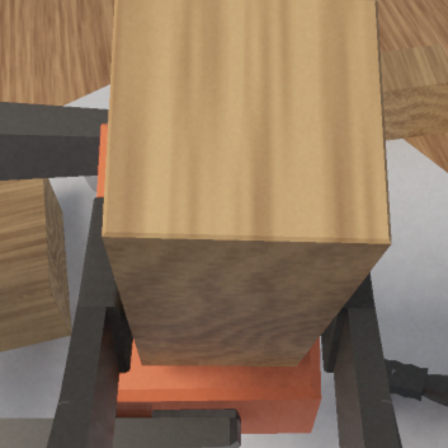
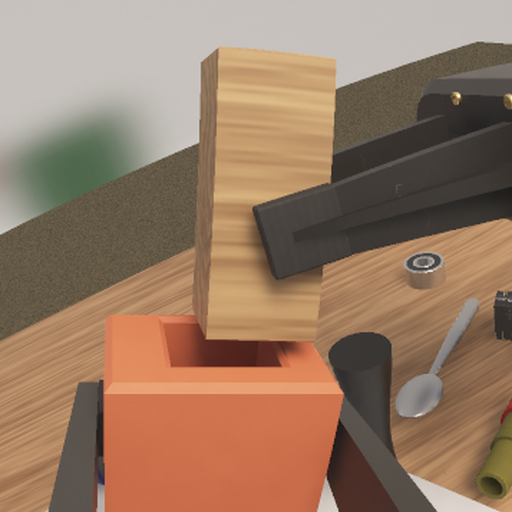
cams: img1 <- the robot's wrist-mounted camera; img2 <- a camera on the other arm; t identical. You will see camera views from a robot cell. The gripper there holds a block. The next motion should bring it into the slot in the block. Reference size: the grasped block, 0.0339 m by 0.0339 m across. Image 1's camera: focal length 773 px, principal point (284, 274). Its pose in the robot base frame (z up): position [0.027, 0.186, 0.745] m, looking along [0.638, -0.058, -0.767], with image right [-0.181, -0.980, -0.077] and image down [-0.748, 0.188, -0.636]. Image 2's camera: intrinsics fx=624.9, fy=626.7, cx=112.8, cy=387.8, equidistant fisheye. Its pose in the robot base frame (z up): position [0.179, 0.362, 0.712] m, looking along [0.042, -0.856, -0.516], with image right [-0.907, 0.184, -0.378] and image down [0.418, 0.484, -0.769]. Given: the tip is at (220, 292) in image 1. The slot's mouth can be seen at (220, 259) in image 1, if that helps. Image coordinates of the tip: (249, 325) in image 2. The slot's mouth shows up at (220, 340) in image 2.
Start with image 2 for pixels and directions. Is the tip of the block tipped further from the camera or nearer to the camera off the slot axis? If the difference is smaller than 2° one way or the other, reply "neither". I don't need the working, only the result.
nearer
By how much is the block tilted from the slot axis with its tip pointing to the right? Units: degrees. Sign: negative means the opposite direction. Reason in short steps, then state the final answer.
Tip at (249, 325)
50 mm back along its center line: (260, 169)
If it were straight, that would be at (262, 171)
The difference has a component of 2.1 px to the left
At about 3.3 px/mm, that's 2.1 / 3.3 = 0.6 mm
Its tail end leans asin(0.6 / 50) = 1° that way, so its tip points to the right
Answer: 1
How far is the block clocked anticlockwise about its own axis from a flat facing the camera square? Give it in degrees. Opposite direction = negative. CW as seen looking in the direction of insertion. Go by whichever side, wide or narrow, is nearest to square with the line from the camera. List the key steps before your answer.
Across its tip, its midline runs from (199, 324) to (298, 326)
Square to the camera, that would run from (199, 320) to (300, 330)
So it's rolled about 13° anticlockwise
Answer: 13
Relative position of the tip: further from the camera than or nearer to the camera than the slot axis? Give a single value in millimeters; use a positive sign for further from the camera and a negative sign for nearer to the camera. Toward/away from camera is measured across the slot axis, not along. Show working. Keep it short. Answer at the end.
Image 2: tip at (249, 325), slot at (220, 340)
Image 1: tip at (220, 292), slot at (220, 259)
Let g be the gap along the axis, d the offset away from image 2's camera, and s the offset to the right in image 2
s ≈ 9.2 mm
In image 2 it looks 5.6 mm out along the axis: 0.91 g + 0.42 d - 0.01 s = 5.6
In image 1 it looks -1.8 mm across the axis (right is positive): 0.9 d - 0.44 s = -1.8
Solving: g = 5.1 mm, d = 2.5 mm
Answer: 2.5
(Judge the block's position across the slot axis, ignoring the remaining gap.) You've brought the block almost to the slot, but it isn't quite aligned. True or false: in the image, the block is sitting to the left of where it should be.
False
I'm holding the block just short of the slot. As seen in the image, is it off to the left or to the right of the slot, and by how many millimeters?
To the right, 9.2 mm
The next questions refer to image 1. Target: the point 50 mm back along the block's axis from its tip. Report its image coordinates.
(233, 211)
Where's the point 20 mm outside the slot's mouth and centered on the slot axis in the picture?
(213, 229)
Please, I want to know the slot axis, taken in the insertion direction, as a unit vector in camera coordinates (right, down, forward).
[0.00, 0.30, 0.95]
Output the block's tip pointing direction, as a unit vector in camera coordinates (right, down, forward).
[-0.12, 0.29, 0.95]
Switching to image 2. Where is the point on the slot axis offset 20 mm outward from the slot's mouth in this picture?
(224, 281)
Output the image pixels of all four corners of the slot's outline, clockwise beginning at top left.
(163, 318), (260, 319), (284, 365), (171, 364)
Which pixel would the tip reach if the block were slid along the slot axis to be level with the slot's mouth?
(248, 339)
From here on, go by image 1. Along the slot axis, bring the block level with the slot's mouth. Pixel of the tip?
(222, 298)
